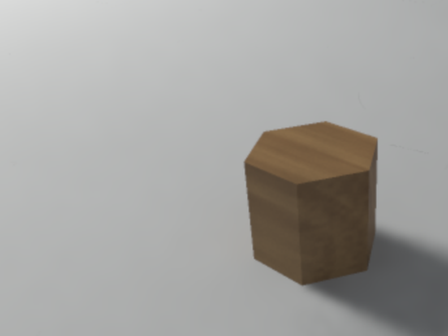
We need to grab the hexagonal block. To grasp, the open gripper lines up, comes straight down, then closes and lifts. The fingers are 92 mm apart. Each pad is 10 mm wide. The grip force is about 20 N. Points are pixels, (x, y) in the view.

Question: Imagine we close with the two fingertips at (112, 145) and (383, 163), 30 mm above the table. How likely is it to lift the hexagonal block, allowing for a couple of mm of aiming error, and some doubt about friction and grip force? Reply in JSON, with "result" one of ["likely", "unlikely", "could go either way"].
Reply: {"result": "likely"}
